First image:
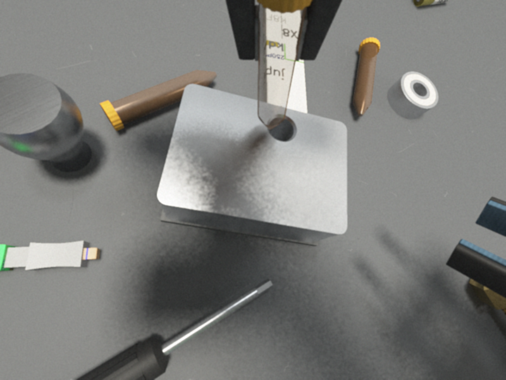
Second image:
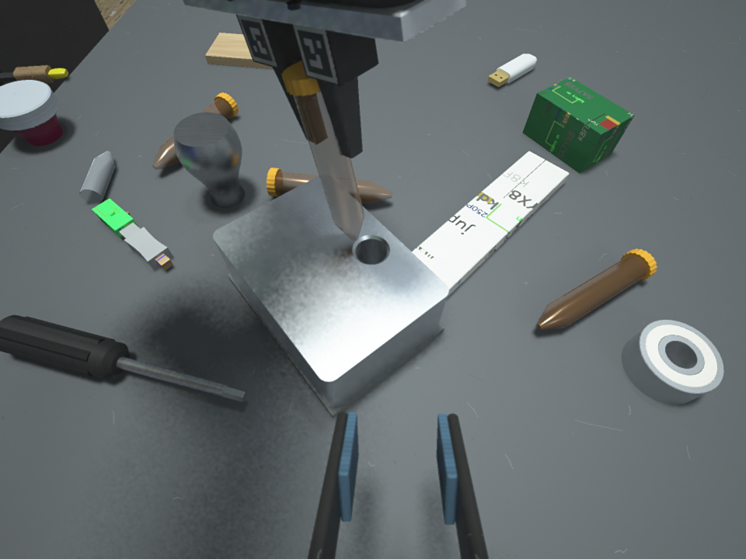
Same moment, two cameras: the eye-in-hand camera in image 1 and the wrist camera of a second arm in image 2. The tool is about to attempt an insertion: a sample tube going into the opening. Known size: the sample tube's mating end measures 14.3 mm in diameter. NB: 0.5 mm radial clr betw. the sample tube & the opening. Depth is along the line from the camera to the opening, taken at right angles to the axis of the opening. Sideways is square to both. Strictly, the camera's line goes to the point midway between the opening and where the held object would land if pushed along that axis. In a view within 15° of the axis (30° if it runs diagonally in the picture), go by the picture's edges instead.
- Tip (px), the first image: (270, 126)
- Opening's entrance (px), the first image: (282, 127)
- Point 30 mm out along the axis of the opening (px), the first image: (303, 94)
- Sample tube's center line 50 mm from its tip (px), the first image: (277, 55)
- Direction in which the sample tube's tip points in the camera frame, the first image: [0.00, 0.30, 0.95]
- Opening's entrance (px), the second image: (371, 249)
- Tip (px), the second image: (354, 238)
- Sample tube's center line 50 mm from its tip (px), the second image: (328, 144)
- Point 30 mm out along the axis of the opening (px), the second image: (371, 206)
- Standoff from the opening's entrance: 3.8 mm
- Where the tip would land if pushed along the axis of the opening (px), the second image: (354, 243)
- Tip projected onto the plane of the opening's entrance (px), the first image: (268, 130)

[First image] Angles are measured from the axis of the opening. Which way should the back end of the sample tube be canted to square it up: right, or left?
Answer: It should be canted right.

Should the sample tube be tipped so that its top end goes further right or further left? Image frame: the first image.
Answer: right

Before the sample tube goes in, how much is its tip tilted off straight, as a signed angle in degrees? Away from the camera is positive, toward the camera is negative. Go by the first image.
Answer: +7°

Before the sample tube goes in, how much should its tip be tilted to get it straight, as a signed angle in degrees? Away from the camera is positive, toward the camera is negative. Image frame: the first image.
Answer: -7°

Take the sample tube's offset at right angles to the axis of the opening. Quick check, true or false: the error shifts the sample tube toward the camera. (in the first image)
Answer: True
